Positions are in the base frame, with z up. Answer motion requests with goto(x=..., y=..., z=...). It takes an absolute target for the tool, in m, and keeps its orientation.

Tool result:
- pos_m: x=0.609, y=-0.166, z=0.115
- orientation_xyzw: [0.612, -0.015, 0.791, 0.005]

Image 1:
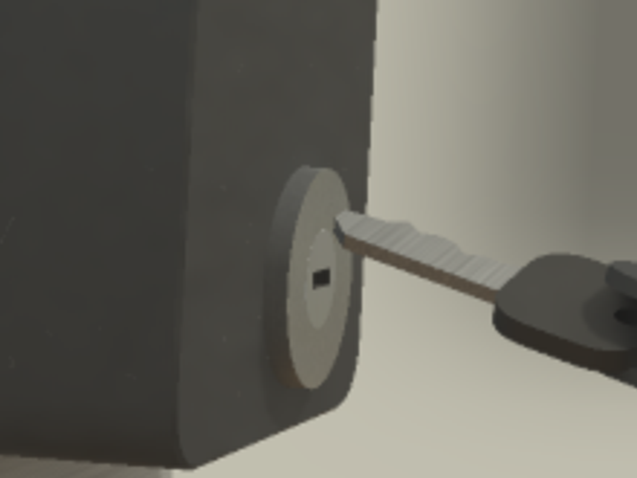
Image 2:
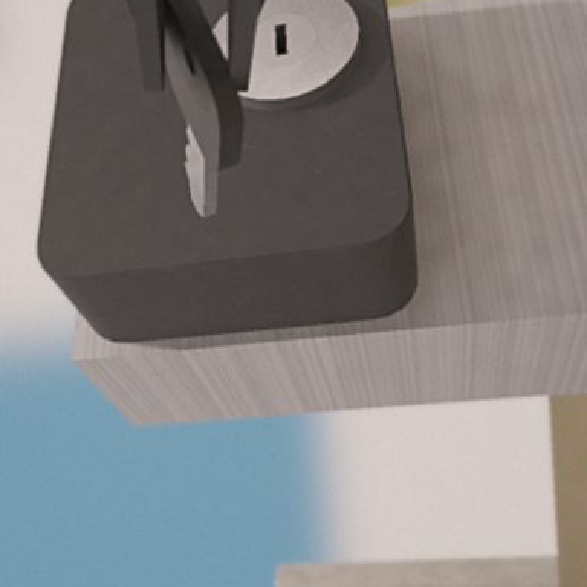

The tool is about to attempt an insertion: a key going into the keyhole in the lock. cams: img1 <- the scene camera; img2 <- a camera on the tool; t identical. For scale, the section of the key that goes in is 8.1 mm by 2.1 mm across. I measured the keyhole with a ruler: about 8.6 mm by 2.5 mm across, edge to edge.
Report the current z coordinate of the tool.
0.115
